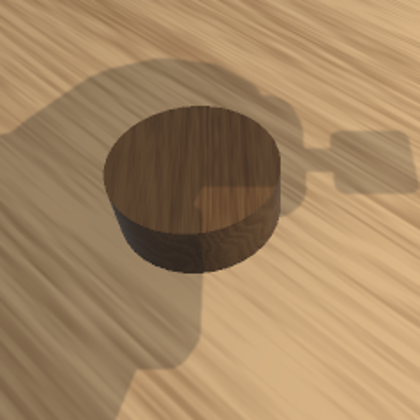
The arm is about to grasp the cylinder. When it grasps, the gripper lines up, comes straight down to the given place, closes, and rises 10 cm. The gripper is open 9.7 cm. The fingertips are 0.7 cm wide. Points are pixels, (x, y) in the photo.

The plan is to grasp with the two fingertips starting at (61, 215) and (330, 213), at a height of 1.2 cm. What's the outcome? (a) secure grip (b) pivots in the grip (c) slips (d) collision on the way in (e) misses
a
